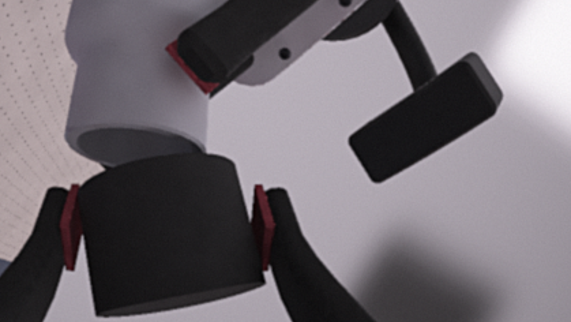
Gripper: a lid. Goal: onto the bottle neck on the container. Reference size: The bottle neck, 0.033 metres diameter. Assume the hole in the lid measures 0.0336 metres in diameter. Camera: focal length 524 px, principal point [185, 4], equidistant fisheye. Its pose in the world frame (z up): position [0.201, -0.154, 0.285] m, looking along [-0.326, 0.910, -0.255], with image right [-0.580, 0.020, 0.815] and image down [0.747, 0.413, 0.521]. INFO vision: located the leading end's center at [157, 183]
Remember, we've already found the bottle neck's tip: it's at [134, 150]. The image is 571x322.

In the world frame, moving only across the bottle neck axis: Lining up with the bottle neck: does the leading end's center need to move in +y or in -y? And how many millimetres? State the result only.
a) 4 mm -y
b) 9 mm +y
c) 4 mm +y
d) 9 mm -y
a
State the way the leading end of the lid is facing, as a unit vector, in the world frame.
[-0.66, 0.21, -0.72]
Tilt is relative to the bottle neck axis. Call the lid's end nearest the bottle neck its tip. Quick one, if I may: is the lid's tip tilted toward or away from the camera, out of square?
Away
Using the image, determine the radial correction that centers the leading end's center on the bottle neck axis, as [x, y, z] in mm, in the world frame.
[2.4, -3.6, -5.2]
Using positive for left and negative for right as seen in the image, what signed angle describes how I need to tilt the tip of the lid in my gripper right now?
-15°
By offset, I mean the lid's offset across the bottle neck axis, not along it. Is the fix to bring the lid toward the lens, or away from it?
Toward the lens, 3 mm.
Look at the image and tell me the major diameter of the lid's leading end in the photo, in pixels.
160 px
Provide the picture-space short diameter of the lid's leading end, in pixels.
48 px
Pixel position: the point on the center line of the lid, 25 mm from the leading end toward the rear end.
[178, 288]
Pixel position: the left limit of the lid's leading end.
[77, 194]
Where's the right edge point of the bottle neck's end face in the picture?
[202, 157]
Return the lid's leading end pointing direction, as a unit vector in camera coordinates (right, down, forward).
[-0.20, -0.78, 0.59]
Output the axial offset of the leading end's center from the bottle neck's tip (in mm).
7 mm
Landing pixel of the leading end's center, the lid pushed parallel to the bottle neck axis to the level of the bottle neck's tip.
[159, 157]
